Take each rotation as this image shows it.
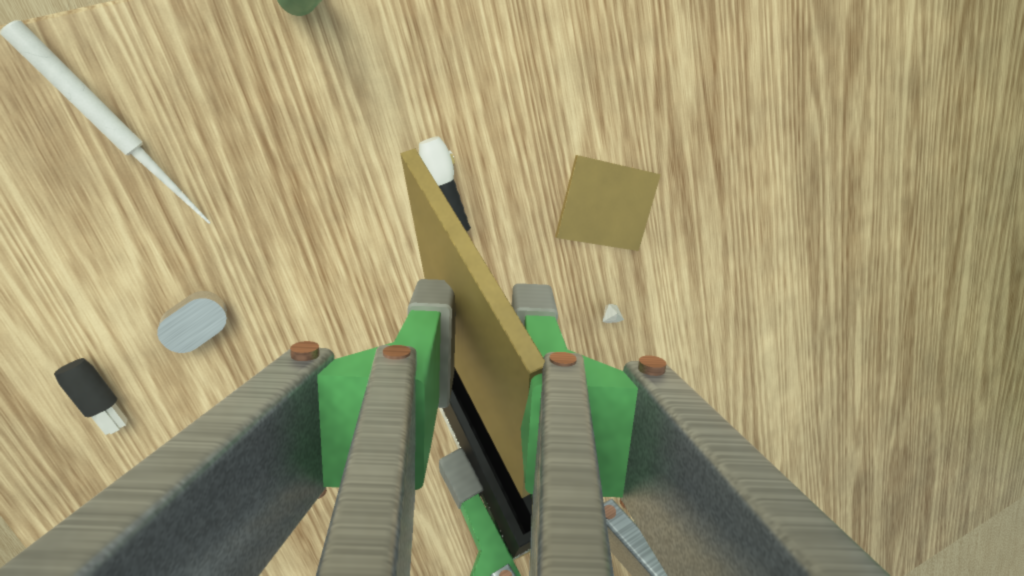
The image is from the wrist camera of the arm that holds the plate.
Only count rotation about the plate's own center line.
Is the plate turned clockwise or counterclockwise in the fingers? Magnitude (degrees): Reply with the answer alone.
Counterclockwise, 28 deg
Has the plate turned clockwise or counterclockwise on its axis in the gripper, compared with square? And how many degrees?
Counterclockwise, 28 deg
